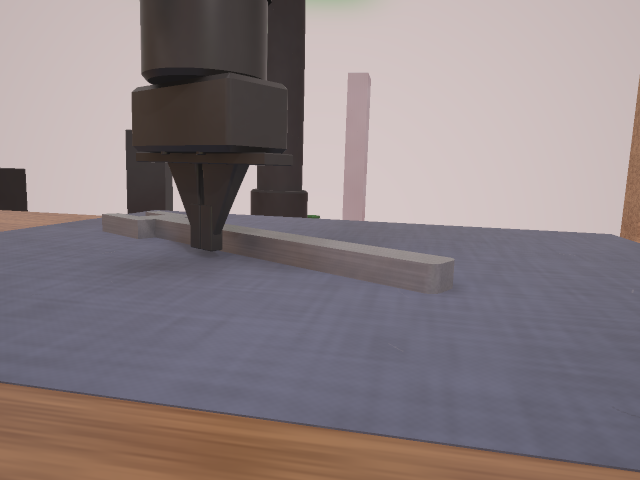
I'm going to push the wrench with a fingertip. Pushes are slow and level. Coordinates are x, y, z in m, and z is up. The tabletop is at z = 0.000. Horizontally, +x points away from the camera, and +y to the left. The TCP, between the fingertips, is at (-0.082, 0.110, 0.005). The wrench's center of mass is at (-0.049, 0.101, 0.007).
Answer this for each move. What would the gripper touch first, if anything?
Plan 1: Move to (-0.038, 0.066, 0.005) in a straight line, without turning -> The wrench
